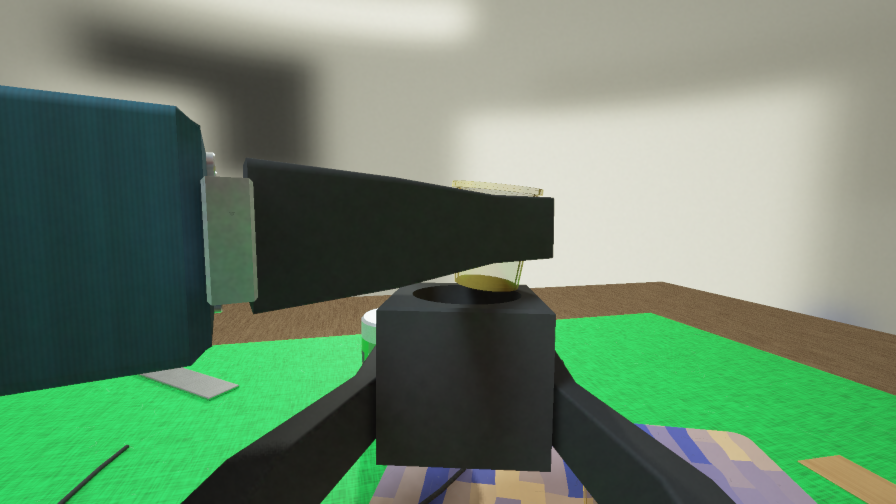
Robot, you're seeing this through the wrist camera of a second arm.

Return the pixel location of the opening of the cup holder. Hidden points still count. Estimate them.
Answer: (466, 293)

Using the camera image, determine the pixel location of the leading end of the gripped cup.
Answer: (485, 283)

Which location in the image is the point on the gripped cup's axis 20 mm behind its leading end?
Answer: (492, 229)

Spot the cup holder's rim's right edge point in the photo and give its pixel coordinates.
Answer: (521, 294)

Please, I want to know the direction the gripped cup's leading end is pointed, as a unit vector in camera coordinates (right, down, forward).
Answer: [-0.10, 0.99, 0.14]

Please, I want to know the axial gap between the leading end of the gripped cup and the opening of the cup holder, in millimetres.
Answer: 2 mm

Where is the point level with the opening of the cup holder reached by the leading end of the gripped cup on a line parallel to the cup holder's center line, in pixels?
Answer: (485, 289)

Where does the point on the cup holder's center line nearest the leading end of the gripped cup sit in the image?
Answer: (466, 287)

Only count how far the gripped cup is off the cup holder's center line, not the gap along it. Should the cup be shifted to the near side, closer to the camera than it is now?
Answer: Yes

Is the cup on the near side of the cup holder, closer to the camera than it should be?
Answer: No

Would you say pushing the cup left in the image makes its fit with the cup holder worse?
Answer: No

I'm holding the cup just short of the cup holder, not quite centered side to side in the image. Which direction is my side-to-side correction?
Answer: Leftward.

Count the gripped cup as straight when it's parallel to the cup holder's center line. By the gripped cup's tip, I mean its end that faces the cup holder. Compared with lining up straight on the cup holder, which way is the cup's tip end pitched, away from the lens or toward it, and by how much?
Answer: Away from the lens, 3°

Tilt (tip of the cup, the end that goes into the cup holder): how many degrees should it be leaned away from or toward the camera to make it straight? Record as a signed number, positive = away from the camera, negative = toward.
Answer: -3°

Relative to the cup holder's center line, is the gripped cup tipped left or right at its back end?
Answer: right

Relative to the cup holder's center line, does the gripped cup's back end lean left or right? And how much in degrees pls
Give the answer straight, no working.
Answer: right, 5°

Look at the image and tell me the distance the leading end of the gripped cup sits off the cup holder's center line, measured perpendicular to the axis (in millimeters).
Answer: 12 mm
